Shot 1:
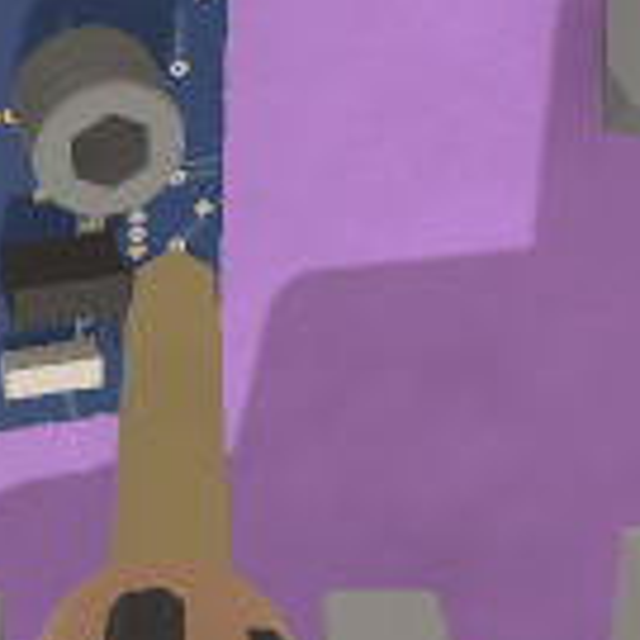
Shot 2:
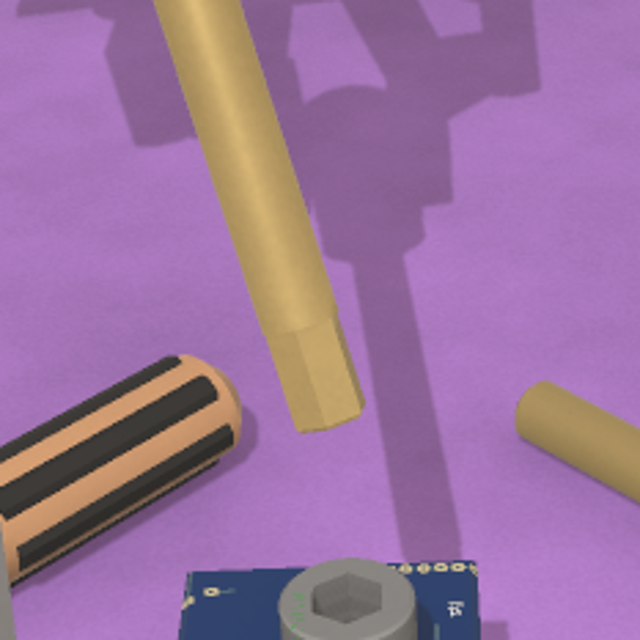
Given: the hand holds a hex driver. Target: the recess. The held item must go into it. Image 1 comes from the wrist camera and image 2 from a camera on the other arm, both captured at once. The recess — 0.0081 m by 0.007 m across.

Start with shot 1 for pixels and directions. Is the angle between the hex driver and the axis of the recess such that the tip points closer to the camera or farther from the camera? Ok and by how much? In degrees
Farther, 24 degrees
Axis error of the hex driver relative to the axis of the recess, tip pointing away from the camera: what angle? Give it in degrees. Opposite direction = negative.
24
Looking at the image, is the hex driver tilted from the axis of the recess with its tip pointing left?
No
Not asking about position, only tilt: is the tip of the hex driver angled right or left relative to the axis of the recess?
Right
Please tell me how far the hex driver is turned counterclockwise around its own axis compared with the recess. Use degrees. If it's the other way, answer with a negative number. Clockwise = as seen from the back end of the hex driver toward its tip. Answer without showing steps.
-2
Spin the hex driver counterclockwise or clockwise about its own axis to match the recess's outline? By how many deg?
Counterclockwise, 2 degrees
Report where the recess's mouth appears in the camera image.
(111, 151)
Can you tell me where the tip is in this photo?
(174, 289)
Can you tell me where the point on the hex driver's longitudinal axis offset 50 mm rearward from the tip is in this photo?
(170, 487)
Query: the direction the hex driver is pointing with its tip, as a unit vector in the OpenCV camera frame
[0.00, -0.32, 0.95]
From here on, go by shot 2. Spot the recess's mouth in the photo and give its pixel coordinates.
(346, 598)
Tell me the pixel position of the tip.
(333, 421)
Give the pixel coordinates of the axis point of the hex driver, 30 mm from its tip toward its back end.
(234, 117)
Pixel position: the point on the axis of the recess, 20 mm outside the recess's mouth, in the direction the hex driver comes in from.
(334, 434)
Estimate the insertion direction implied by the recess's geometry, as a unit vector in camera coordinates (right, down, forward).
[0.03, 0.85, 0.53]
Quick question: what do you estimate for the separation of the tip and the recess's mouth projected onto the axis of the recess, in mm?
21.5 mm
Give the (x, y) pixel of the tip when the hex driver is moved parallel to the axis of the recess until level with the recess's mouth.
(346, 598)
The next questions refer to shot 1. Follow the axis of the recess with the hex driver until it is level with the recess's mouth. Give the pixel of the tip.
(111, 151)
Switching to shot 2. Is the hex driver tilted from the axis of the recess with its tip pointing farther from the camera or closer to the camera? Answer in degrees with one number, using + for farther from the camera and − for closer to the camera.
-22
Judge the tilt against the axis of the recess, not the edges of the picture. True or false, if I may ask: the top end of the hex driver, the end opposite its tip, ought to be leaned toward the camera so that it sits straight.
True
